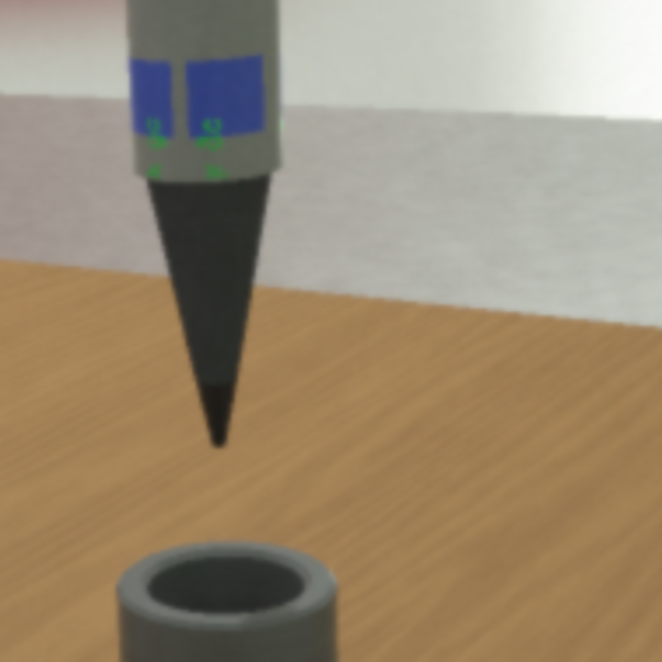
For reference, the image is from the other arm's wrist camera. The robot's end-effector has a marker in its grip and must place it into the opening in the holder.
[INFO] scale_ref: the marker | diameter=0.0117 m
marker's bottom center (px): (219, 445)
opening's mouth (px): (225, 579)
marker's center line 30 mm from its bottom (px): (204, 75)
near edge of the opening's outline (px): (226, 611)
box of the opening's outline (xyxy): [147, 550, 304, 611]
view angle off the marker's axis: 71°
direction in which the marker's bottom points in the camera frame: [0.07, 0.96, 0.26]
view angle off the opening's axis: 67°
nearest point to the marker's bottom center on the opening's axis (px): (221, 462)
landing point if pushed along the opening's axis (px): (223, 559)
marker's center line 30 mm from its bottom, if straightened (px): (205, 75)

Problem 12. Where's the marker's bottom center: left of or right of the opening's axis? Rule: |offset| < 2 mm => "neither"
neither

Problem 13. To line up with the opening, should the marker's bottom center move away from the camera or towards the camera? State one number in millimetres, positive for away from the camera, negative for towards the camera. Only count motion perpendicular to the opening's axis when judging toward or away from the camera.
-4

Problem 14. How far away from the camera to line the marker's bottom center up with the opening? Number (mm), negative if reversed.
-4
